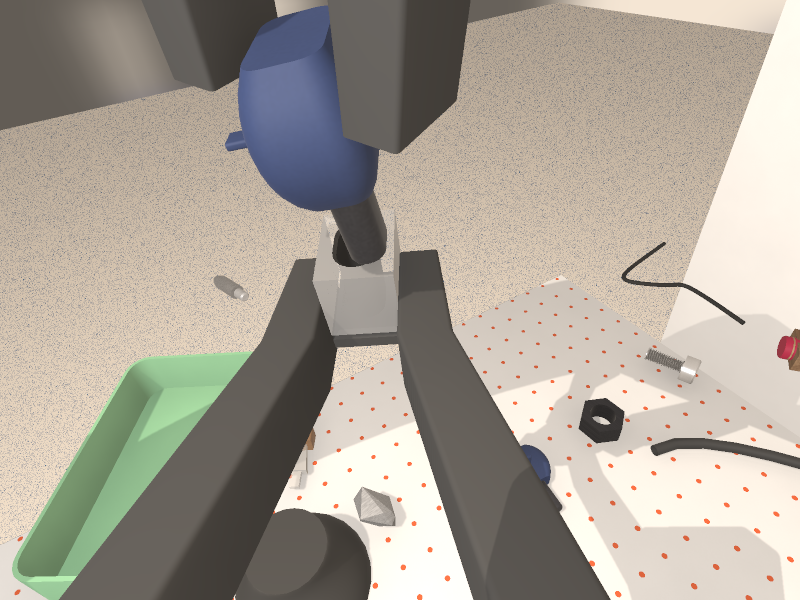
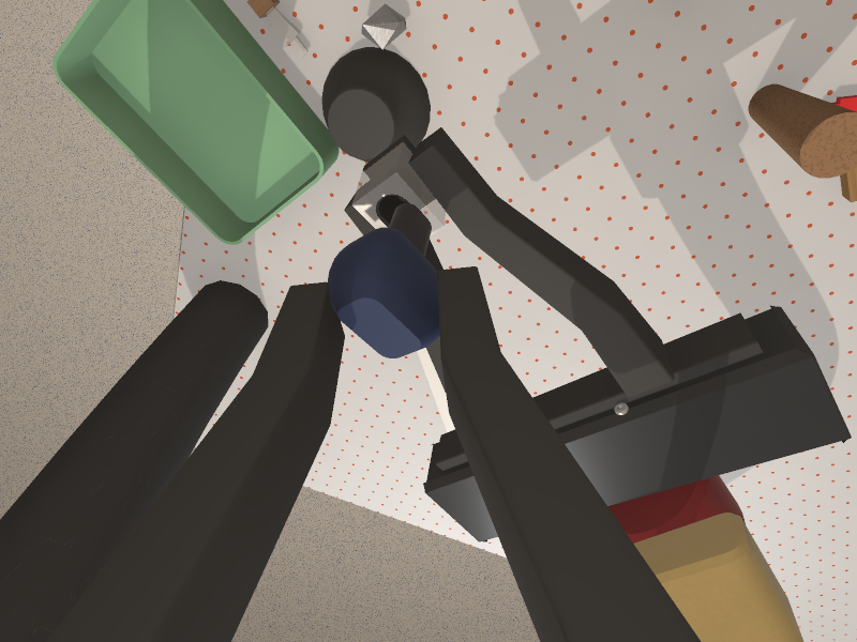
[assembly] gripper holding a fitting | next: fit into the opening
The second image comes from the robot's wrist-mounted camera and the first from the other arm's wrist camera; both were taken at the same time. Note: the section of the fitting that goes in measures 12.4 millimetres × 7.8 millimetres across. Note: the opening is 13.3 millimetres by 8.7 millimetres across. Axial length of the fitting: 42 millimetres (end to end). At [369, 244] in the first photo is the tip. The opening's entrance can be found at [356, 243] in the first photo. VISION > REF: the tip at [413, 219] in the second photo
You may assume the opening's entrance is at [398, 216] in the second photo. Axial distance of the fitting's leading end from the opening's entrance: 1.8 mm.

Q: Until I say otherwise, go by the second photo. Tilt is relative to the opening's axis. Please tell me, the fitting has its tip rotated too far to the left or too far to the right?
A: Too far to the right.

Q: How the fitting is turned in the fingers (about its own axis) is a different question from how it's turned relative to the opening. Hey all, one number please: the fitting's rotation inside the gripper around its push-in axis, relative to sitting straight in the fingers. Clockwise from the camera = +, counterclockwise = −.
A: -32°

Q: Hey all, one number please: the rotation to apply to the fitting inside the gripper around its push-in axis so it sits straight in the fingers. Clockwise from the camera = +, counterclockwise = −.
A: 32°

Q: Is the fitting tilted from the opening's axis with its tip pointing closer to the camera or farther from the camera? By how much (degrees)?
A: closer, 5°

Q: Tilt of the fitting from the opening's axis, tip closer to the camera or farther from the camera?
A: closer

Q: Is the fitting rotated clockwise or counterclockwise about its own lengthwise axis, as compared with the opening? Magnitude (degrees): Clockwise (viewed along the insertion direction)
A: clockwise, 1°

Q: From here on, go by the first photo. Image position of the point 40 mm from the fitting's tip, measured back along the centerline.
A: [295, 51]

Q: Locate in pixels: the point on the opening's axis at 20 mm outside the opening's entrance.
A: [337, 164]

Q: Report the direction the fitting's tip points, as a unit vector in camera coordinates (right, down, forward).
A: [0.22, 0.64, 0.74]

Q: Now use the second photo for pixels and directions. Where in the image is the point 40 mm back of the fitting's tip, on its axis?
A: [382, 322]

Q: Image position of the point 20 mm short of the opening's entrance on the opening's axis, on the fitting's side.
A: [391, 257]

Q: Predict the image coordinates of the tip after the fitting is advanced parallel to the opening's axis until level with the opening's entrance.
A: [414, 216]

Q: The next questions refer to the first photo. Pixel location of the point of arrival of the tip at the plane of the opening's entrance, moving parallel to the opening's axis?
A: [371, 250]

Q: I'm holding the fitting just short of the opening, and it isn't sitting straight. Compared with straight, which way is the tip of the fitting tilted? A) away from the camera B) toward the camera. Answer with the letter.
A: B

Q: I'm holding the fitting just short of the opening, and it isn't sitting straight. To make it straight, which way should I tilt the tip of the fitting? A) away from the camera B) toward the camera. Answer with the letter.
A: A
